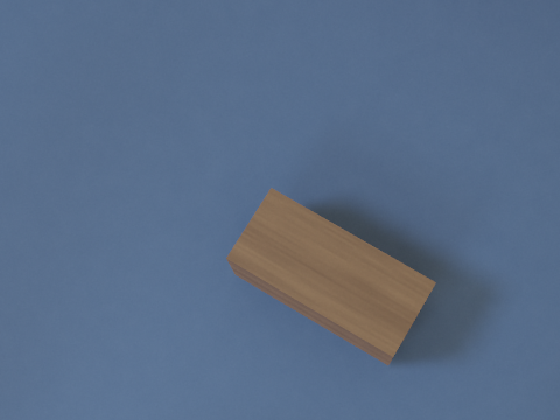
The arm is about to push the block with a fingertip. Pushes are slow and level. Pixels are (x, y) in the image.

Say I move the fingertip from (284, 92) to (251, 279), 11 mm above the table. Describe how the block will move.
It slides, and turns counterclockwise by about 45° (seen from above).
